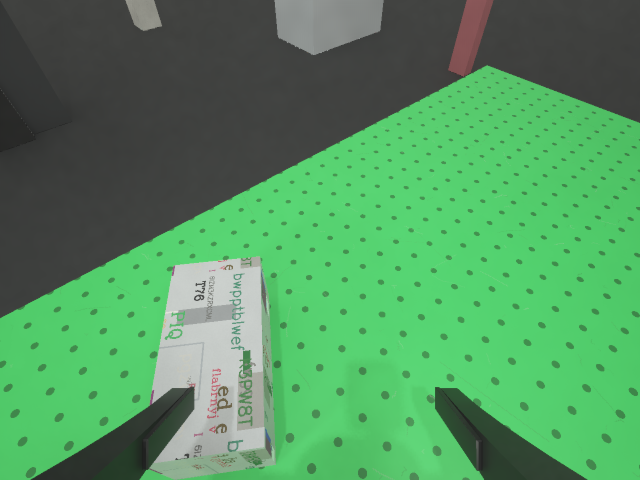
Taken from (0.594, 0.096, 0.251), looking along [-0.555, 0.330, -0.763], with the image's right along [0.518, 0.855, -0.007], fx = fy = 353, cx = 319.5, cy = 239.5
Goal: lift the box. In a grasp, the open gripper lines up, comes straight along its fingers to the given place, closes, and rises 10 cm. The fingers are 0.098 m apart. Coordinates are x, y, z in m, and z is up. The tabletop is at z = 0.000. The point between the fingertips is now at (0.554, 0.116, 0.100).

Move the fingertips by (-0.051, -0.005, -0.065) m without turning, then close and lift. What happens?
A finger hits the box on the way in.
